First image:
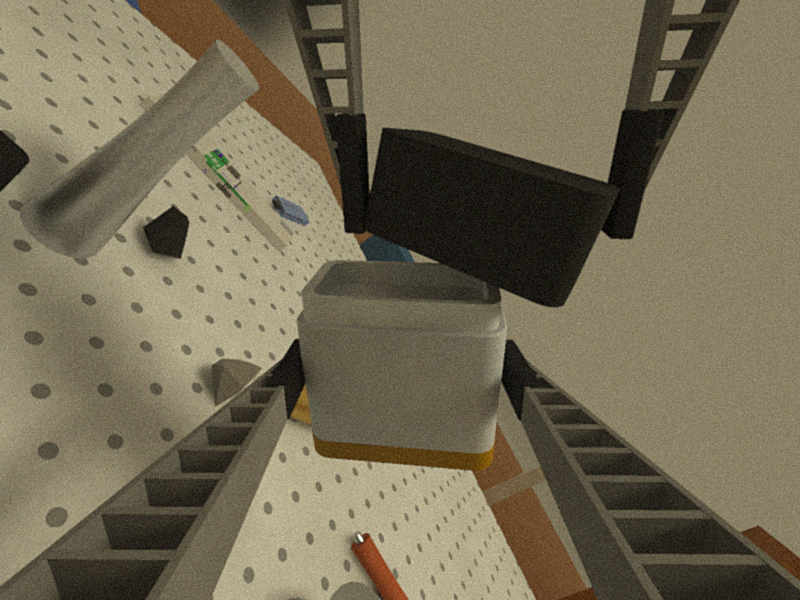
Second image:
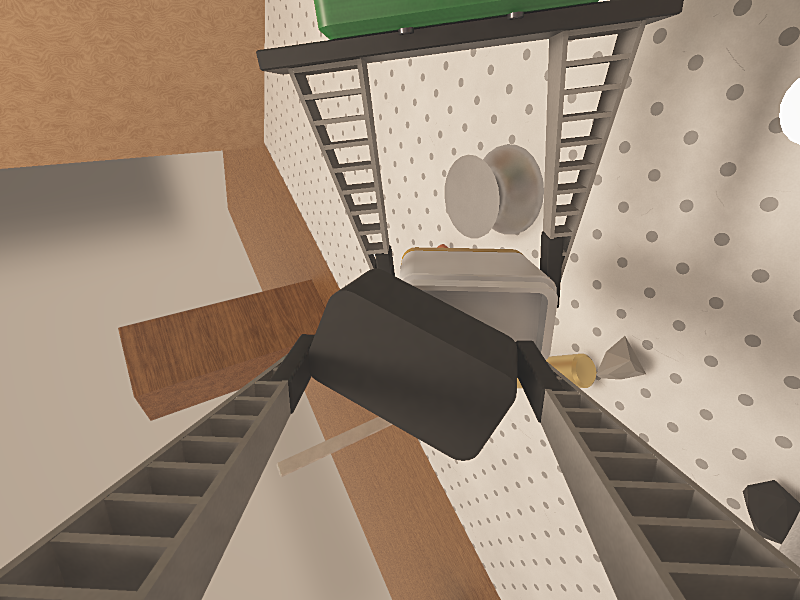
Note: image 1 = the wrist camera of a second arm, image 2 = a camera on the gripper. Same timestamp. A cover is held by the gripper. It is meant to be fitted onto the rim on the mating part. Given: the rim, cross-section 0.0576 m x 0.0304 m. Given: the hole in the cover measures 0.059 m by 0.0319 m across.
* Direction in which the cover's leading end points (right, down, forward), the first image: [-0.22, 0.86, 0.46]
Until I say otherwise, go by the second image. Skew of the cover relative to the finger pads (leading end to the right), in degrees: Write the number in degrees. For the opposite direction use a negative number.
14
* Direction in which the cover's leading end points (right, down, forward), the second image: [0.28, -0.30, 0.91]
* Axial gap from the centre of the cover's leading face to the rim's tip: 7.8 mm
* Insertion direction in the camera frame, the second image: [0.05, -0.32, 0.95]
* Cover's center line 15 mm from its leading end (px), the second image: (414, 358)
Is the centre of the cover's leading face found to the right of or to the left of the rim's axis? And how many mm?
Left, 20.3 mm
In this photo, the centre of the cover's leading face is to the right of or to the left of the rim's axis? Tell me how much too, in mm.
Left, 20.3 mm
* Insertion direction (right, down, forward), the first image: [0.02, 0.90, 0.44]
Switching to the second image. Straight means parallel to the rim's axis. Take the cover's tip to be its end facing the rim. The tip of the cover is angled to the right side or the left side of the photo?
It is angled to the right side.
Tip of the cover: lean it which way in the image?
Left
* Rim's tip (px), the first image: (403, 279)
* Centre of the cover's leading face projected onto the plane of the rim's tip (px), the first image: (468, 276)
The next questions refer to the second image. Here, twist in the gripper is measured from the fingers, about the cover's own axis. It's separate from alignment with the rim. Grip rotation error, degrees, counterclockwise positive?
-23°
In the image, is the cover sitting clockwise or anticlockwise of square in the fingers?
clockwise
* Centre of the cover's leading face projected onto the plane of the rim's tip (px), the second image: (424, 332)
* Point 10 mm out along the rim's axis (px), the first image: (402, 248)
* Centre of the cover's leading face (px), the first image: (469, 253)
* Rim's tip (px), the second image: (477, 325)
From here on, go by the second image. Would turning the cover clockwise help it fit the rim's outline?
No.
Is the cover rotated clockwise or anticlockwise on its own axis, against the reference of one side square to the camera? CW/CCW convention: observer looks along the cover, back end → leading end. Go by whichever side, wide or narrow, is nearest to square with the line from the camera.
Anticlockwise
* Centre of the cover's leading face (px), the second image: (424, 341)
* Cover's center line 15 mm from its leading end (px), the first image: (485, 205)
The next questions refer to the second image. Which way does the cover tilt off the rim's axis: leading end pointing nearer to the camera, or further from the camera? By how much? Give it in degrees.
Further, 3°
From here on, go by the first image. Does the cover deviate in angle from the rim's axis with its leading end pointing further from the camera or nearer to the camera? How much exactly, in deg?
Further, 1°
